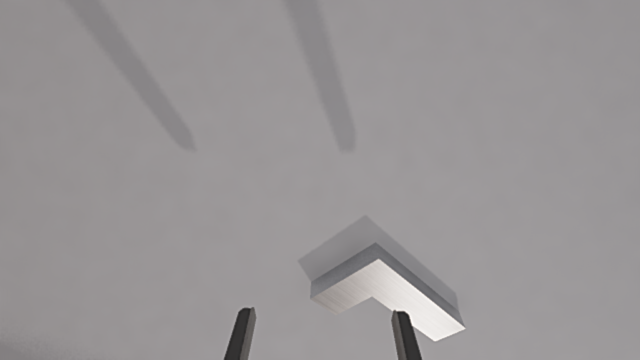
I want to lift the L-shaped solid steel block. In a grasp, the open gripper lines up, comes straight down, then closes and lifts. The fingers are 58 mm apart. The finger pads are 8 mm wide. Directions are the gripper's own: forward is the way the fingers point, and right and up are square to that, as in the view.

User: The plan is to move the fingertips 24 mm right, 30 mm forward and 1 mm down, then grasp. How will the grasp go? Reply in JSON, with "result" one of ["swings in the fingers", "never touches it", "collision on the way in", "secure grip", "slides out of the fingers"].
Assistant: {"result": "slides out of the fingers"}

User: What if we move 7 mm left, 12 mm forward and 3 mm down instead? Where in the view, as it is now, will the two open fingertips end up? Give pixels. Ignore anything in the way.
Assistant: (245, 291) and (370, 293)

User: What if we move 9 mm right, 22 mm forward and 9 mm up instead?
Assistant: (281, 257) and (405, 259)

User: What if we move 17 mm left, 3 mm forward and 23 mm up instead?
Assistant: (207, 269) and (355, 272)

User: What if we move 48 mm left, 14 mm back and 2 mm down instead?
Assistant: (128, 344) and (274, 346)

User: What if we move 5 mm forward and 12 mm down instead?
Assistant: (260, 317) and (386, 319)

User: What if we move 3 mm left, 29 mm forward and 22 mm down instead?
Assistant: (264, 286) and (371, 287)

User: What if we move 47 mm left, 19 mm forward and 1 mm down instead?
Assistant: (165, 274) and (285, 276)
